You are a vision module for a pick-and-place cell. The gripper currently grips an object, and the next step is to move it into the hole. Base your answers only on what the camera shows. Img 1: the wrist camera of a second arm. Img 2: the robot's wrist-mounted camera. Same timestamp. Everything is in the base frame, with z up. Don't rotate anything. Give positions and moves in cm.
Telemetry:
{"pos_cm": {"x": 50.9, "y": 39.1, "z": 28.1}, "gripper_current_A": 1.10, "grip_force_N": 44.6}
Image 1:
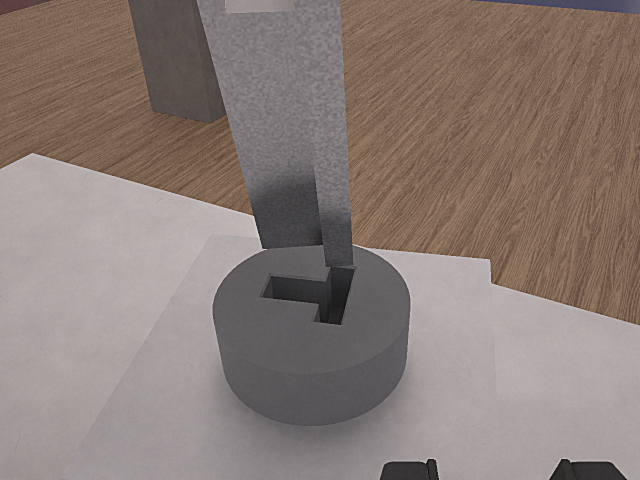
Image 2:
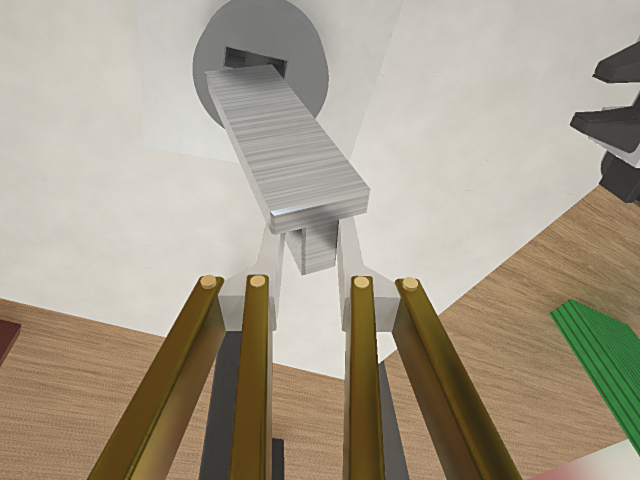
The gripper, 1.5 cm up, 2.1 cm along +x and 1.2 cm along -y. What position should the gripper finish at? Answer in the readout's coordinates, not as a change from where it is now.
{"x": 53.0, "y": 37.9, "z": 29.6}
